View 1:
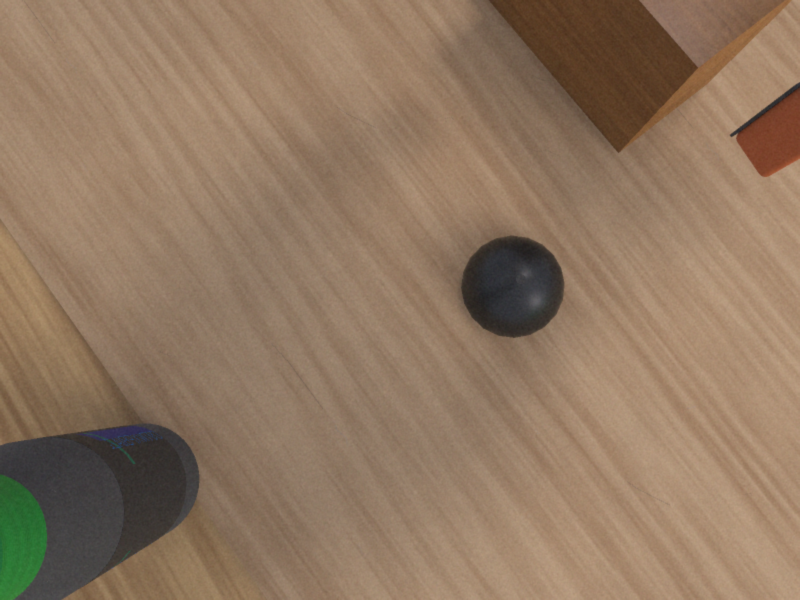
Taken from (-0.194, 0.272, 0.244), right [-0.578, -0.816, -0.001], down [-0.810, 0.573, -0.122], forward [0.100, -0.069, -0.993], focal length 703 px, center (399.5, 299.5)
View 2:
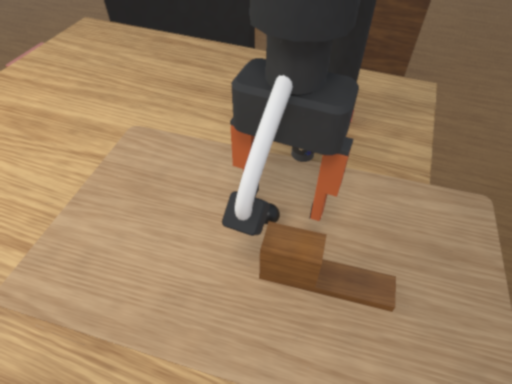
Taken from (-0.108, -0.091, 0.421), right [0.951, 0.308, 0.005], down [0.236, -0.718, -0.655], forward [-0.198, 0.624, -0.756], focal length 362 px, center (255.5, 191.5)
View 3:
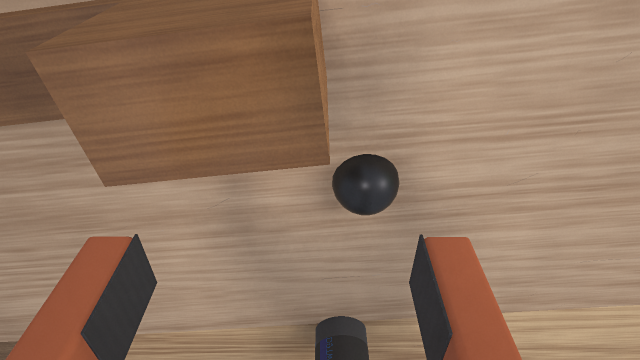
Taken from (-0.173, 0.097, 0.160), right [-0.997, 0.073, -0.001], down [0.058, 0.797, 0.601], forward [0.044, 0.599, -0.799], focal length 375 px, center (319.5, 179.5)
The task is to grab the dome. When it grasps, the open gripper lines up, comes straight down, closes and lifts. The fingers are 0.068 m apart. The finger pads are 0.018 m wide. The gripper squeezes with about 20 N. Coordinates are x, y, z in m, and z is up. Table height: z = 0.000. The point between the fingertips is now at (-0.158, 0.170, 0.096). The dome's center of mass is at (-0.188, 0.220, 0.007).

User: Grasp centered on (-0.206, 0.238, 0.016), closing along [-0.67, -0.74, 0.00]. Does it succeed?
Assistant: No
